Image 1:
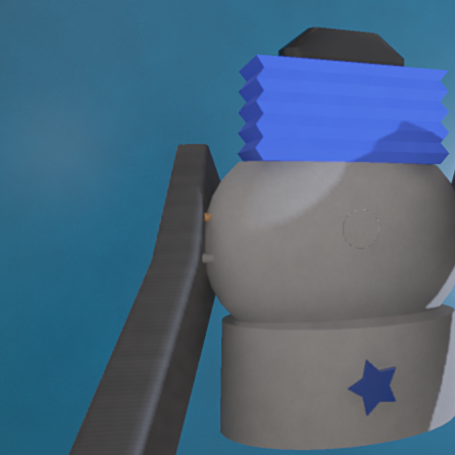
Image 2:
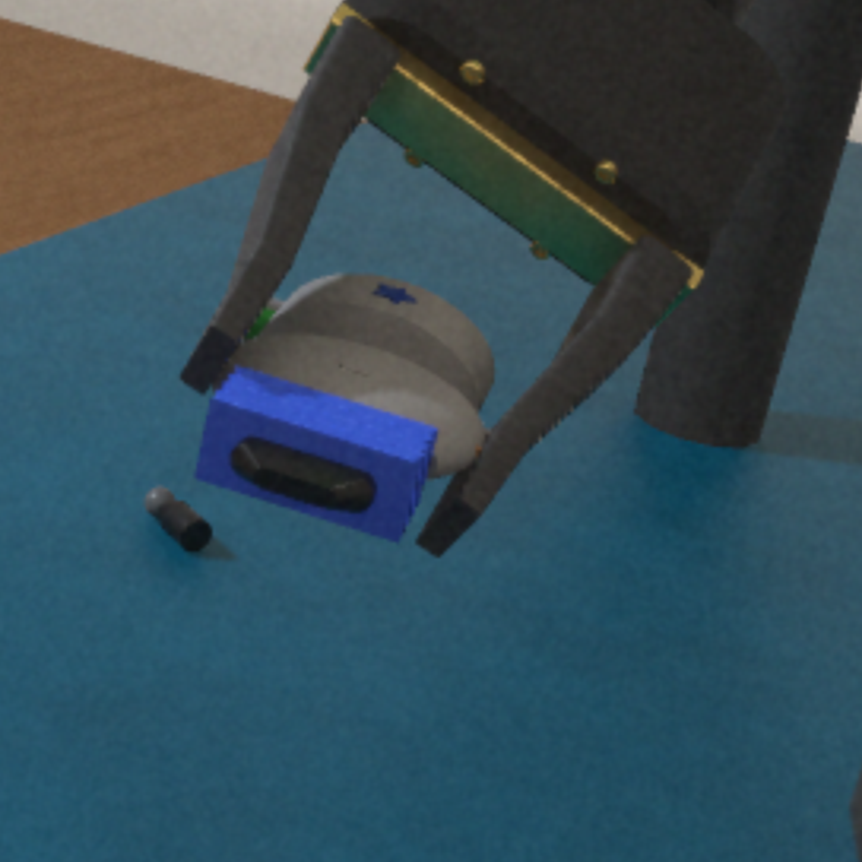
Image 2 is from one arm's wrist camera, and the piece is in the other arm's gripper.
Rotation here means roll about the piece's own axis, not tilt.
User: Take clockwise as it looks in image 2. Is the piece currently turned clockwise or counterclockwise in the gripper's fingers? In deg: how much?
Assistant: Counterclockwise, 20°
